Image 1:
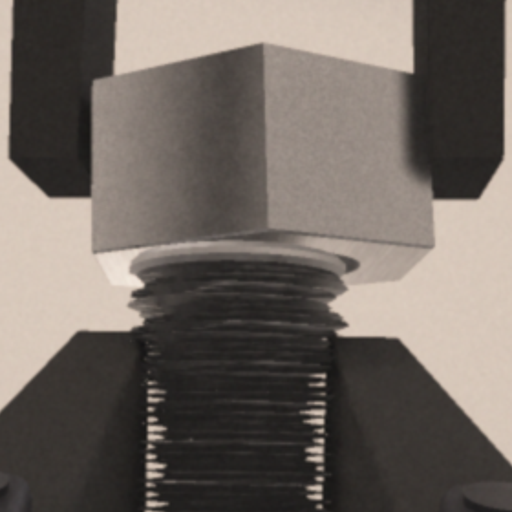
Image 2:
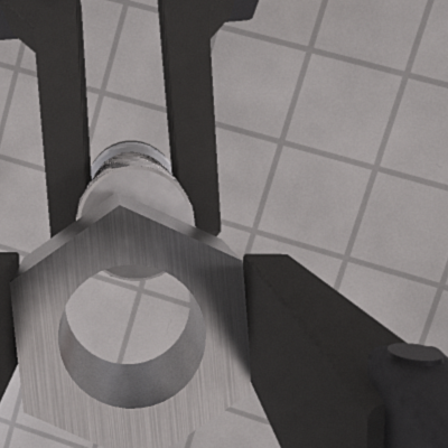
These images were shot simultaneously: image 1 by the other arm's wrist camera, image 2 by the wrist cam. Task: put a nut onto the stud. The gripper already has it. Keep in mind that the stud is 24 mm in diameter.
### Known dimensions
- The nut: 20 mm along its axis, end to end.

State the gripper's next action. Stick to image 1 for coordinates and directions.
Shift the nut 2.5 mm to the left and 15.3 mm toward the viewer. Then slide it straight on.
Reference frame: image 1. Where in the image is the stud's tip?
[237, 260]
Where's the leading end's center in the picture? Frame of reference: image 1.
[259, 268]
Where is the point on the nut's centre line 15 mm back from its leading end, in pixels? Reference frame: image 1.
[256, 149]
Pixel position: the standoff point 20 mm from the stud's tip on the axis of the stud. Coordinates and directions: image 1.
[239, 83]
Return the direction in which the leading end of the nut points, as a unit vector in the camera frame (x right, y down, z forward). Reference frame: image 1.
[0.01, 0.98, -0.22]
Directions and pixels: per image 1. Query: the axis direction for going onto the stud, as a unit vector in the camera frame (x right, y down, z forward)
[-0.02, 0.98, -0.21]
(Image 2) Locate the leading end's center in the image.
[127, 303]
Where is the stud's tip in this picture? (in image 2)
[135, 224]
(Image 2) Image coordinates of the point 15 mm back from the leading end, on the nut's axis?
[130, 327]
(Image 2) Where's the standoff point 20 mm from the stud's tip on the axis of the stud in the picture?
[137, 243]
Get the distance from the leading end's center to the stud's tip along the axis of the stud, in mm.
1.8
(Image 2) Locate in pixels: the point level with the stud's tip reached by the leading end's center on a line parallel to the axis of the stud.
[127, 301]
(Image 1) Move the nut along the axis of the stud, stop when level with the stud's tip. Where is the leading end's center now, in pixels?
[259, 282]
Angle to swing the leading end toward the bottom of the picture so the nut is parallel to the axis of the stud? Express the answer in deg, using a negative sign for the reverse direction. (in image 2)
0
